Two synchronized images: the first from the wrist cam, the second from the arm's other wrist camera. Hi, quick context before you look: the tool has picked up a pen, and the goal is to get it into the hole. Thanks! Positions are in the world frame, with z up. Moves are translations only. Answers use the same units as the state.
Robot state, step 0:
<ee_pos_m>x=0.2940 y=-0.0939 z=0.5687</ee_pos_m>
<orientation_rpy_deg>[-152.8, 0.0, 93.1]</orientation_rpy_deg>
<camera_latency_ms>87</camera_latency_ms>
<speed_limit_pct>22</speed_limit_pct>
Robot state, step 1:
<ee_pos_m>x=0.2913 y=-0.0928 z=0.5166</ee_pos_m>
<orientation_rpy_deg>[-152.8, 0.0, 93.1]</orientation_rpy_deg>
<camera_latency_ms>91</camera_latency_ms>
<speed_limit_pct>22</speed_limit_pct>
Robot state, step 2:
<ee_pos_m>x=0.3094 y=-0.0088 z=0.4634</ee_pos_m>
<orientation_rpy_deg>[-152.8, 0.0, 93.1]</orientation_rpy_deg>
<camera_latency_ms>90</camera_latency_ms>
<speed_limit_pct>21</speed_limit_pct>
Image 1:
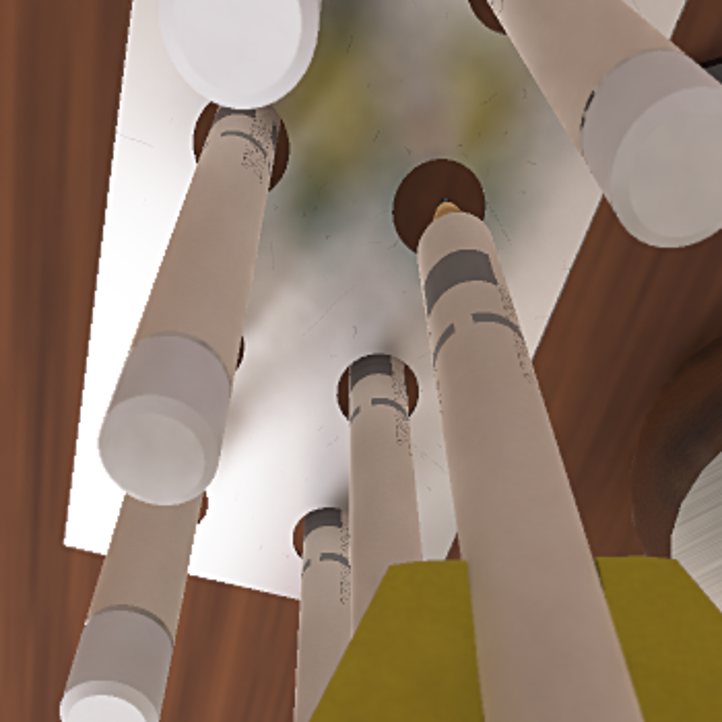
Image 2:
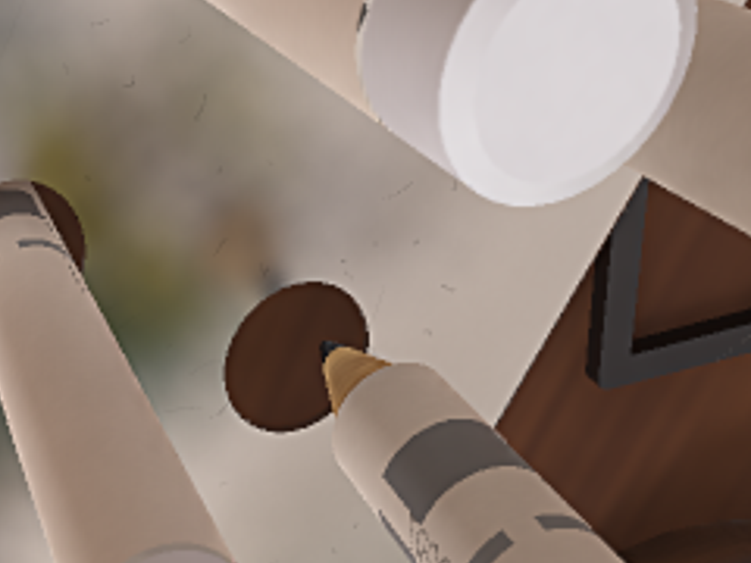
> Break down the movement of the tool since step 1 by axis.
x=0.0181 y=0.0840 z=-0.0532
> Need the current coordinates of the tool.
x=0.3094 y=-0.0088 z=0.4634
